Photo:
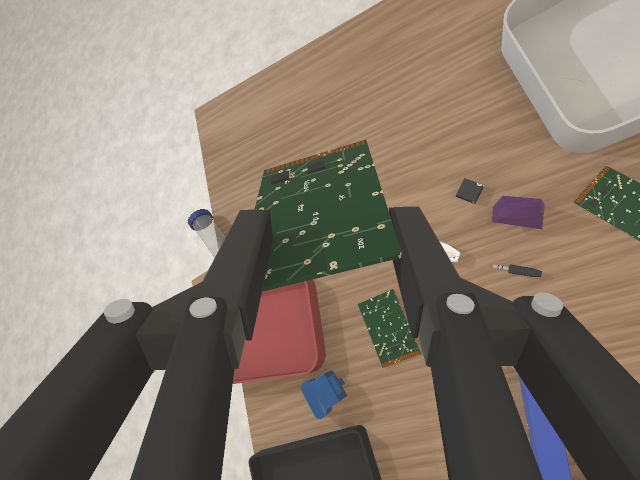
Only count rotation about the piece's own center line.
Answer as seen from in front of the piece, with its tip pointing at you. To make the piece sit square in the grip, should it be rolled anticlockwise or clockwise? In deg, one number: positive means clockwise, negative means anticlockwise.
-16

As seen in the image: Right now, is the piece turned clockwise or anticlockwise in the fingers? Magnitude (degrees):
16° anticlockwise

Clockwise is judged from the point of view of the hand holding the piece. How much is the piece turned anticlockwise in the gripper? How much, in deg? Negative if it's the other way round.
+16

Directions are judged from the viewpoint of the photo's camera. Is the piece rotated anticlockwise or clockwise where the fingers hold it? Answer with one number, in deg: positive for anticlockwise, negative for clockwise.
+16
